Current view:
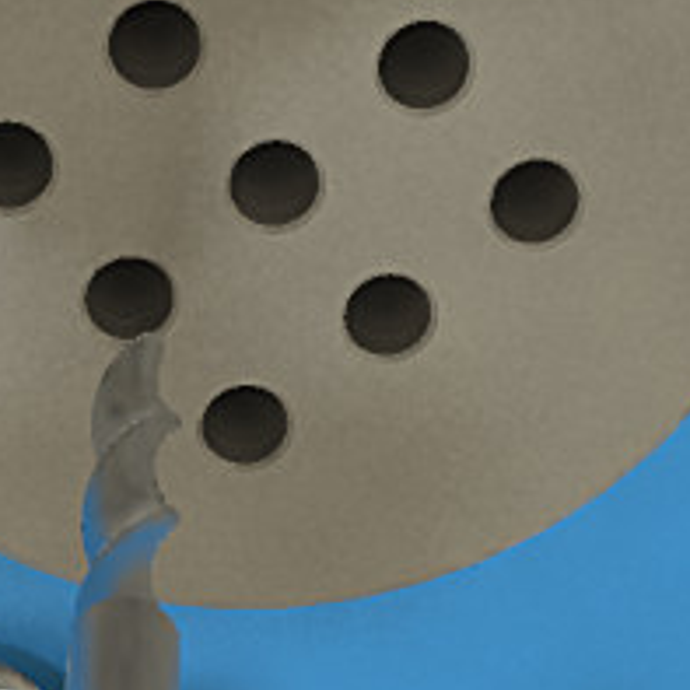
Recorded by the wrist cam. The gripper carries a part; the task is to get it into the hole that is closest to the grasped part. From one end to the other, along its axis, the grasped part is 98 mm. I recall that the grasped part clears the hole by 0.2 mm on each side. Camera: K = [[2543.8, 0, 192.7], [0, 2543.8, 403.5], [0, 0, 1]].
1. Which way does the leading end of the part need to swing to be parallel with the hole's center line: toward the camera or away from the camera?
Toward

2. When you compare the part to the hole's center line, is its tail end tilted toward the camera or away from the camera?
Toward

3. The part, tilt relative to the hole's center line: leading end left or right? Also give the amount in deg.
Right, 4.4°

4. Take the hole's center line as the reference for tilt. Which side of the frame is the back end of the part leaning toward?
Left

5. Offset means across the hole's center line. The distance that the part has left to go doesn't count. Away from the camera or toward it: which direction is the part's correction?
Toward the camera.

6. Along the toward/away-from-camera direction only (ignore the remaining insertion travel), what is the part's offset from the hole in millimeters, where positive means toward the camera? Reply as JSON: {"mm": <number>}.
{"mm": -4}
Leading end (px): (139, 369)
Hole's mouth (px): (129, 301)
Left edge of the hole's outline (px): (85, 308)
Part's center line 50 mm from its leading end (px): (126, 617)
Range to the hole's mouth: 23.9 cm
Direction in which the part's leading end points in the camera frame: [0.00, -0.38, 0.93]
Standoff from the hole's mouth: 8 mm
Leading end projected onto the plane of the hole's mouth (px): (134, 336)
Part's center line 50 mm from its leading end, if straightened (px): (183, 644)
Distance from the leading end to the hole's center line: 4 mm
